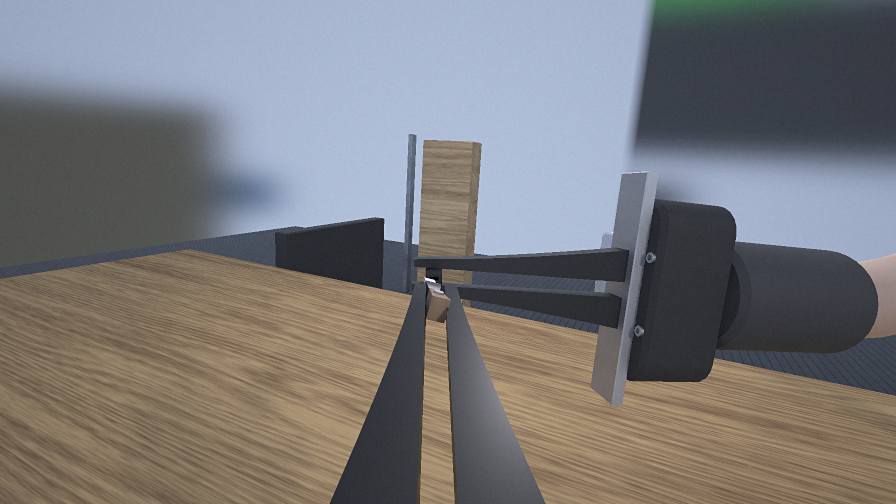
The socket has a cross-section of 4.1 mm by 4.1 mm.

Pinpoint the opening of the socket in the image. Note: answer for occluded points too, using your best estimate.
(433, 281)
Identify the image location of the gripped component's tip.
(428, 283)
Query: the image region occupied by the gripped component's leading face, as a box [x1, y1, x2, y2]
[422, 277, 434, 289]
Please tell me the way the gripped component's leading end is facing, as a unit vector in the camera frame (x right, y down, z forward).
[-0.12, -0.14, 0.98]
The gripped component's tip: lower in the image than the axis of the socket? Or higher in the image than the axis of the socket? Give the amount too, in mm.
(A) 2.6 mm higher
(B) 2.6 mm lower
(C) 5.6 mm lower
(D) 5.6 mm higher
A
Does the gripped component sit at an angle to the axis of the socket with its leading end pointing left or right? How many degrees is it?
5° left
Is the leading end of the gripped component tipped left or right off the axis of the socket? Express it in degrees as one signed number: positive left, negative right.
5
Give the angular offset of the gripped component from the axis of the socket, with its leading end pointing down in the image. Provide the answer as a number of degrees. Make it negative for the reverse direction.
0
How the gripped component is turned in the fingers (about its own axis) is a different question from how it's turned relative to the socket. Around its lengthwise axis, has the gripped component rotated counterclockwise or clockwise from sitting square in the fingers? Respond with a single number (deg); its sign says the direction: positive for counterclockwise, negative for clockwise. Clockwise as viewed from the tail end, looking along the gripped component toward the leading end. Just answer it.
-16
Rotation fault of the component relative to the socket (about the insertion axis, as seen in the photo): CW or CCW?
CW
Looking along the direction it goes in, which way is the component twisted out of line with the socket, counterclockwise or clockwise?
It's twisted 16° clockwise out of line.
